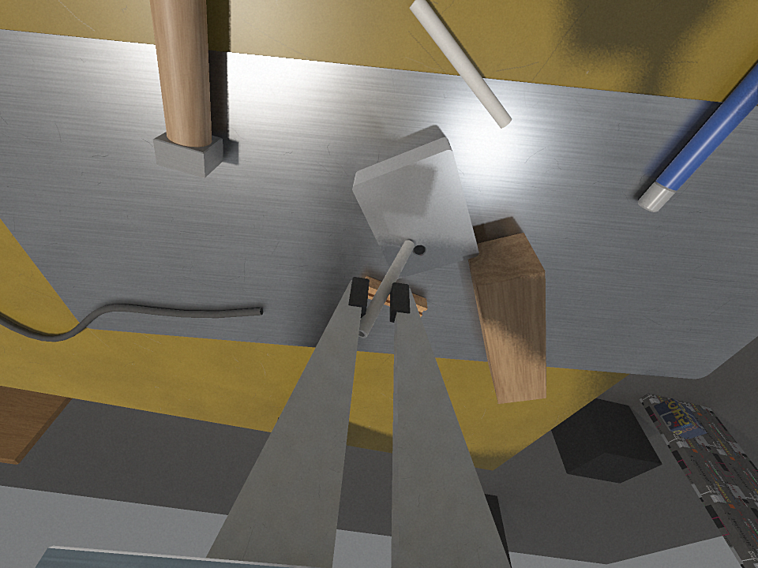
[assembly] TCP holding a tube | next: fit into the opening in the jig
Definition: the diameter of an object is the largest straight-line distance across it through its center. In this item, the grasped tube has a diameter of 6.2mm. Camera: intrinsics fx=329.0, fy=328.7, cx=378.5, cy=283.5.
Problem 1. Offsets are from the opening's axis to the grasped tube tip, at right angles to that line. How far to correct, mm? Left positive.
-5.6 mm

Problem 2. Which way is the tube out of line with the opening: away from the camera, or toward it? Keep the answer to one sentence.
It is out of line toward the camera.

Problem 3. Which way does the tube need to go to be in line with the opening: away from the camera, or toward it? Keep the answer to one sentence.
It needs to go away from the camera.

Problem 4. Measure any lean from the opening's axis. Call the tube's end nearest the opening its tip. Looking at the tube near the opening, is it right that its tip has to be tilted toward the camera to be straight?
No

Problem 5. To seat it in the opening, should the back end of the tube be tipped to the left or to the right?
right

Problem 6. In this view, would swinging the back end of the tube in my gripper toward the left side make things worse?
Yes
